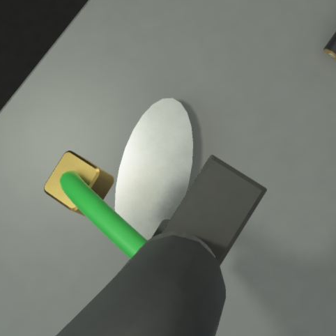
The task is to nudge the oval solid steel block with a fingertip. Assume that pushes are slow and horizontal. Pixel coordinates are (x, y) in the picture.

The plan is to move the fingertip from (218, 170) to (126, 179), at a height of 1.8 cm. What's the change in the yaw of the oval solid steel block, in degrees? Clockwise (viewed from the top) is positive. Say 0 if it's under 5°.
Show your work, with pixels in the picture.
In the picture, it goes mostly left.
The center of mass is at (154, 175).
The push's line passes through the center of mass.
Pushing left, through the center of mass, slides it with almost no turn.
Answer: 0
